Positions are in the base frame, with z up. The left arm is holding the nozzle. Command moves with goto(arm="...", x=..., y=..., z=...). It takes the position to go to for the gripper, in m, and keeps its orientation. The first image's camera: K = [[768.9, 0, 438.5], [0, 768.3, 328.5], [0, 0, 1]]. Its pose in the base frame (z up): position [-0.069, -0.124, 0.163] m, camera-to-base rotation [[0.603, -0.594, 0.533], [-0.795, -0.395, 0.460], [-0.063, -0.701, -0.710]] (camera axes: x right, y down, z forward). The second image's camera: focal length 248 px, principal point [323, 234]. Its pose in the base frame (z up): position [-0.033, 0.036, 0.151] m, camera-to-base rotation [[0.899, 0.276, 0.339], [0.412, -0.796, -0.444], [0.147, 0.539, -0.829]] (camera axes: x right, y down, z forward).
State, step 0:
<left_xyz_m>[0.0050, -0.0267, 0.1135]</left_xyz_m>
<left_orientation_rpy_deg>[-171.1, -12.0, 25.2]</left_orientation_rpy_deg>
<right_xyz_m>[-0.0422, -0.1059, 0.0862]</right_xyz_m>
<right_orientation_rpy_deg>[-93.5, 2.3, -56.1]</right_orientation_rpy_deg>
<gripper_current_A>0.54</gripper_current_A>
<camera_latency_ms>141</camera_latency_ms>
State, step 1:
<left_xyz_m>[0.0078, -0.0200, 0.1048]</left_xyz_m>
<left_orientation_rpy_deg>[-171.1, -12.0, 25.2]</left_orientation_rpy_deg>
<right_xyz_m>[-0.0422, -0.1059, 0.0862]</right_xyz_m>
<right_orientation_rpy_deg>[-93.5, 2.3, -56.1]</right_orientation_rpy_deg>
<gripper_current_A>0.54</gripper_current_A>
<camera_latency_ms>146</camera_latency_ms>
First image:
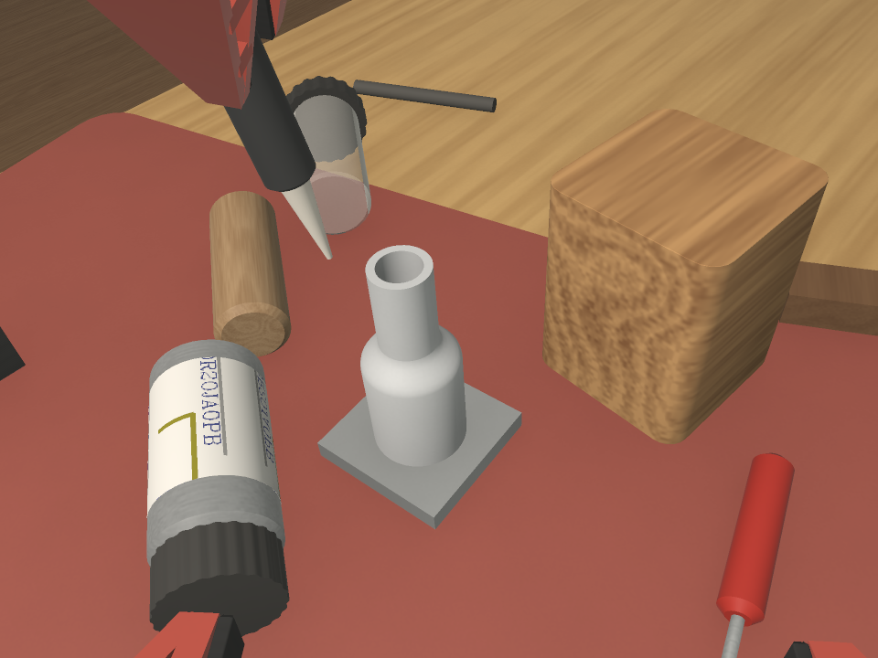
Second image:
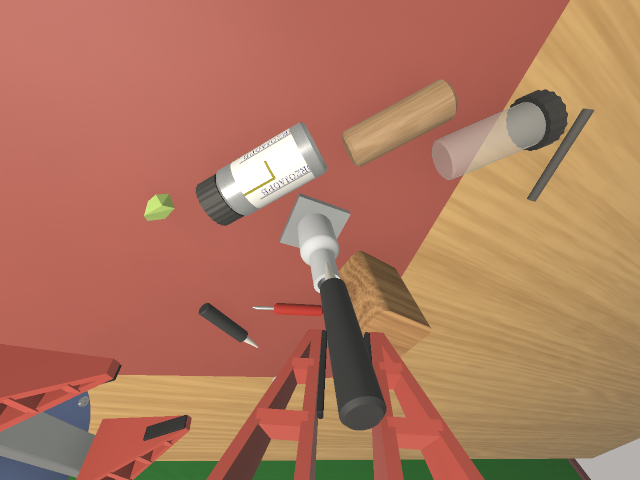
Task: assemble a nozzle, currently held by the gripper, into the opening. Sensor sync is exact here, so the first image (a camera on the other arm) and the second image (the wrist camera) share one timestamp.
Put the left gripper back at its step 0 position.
goto(arm="left", x=0.0050, y=-0.0267, z=0.1135)
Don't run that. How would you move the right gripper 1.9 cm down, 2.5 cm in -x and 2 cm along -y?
goto(arm="right", x=-0.0672, y=-0.1259, z=0.0672)
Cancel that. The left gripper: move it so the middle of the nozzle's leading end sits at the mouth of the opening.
goto(arm="left", x=0.0145, y=-0.0331, z=0.1036)
